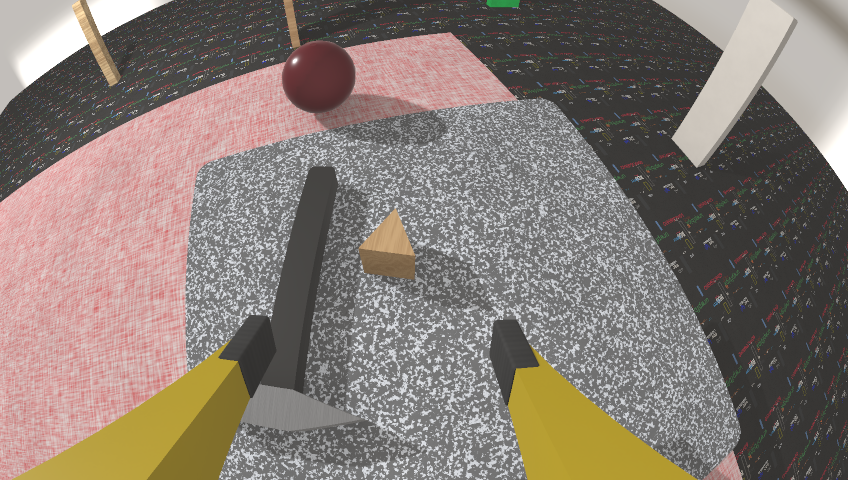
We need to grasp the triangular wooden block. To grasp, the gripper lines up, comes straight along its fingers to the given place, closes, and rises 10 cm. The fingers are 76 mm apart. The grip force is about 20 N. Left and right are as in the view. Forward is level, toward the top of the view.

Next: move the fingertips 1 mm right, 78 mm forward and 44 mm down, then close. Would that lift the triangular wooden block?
No.

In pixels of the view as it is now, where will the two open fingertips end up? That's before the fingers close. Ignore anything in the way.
[328, 222] and [463, 223]

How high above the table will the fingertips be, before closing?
31 mm

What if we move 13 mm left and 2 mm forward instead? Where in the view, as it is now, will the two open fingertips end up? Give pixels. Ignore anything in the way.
[242, 325] and [452, 332]

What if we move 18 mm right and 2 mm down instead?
[324, 340] and [538, 338]

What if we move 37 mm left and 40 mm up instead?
[125, 279] and [368, 293]

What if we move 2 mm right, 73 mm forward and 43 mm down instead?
[327, 227] and [465, 228]

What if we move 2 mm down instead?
[275, 336] and [489, 340]

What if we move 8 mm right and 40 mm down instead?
[321, 360] and [490, 360]

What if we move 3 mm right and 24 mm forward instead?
[291, 274] and [493, 276]

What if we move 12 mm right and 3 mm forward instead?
[306, 328] and [523, 329]
